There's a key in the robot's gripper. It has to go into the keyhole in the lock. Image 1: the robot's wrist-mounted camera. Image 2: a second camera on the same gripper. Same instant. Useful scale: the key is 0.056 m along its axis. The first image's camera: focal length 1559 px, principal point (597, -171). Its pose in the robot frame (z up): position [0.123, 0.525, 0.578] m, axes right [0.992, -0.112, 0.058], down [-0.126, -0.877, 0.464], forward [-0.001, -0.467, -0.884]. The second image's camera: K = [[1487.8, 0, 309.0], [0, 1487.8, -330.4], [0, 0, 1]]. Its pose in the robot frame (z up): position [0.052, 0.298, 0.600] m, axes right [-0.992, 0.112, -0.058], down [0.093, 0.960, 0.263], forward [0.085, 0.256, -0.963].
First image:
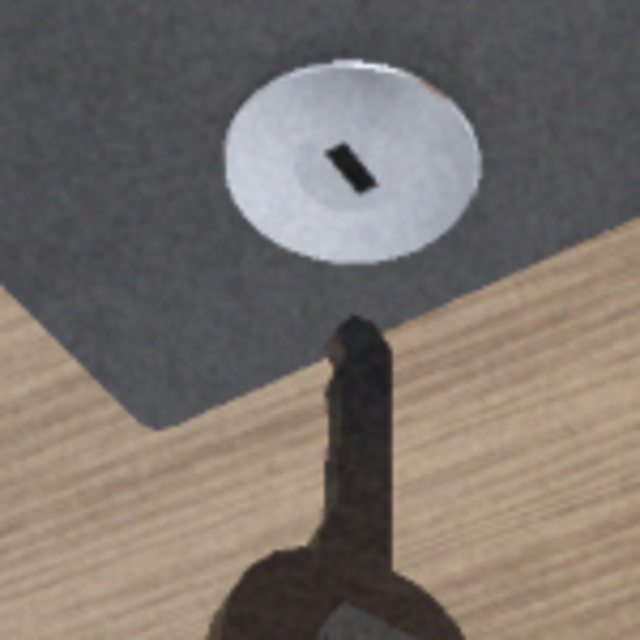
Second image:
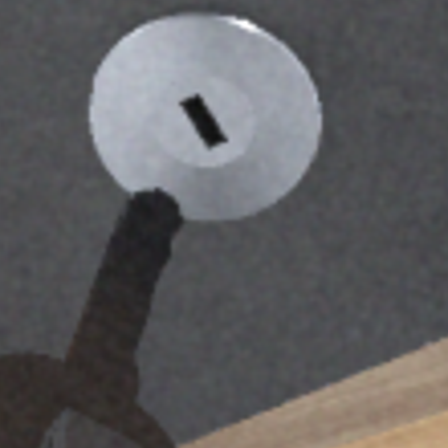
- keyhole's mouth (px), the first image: (351, 168)
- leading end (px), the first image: (356, 326)
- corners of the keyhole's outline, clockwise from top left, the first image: (322, 151), (345, 140), (380, 185), (358, 195)
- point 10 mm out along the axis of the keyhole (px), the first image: (344, 225)
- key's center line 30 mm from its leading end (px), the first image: (349, 563)
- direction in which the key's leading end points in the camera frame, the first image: [-0.11, -0.45, 0.88]
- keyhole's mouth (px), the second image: (203, 121)
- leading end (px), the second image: (161, 201)
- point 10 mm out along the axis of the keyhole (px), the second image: (193, 165)
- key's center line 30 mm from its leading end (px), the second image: (97, 388)
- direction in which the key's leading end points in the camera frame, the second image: [0.11, -0.27, 0.96]
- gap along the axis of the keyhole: 22 mm
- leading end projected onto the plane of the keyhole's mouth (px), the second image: (187, 97)
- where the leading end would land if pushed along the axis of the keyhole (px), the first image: (370, 190)
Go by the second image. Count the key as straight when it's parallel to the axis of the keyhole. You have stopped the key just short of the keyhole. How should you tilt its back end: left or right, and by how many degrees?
Right, 3°
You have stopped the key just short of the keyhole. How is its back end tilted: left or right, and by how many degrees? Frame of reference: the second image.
Left, 3°
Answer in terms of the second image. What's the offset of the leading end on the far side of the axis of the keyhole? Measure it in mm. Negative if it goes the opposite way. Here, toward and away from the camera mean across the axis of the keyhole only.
-3
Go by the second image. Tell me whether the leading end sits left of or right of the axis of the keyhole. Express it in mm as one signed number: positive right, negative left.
-3
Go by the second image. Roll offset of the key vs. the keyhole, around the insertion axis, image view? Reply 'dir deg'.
ccw 30
